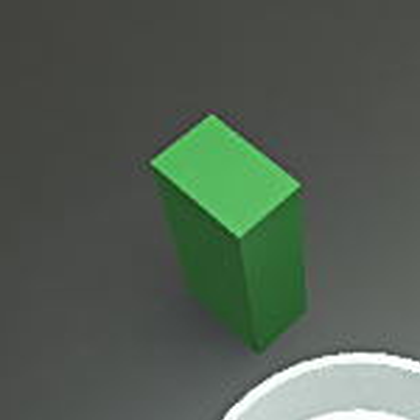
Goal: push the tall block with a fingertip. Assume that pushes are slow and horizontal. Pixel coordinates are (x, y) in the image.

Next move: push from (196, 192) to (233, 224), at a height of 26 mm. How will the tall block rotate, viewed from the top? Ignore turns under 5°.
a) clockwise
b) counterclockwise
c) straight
a
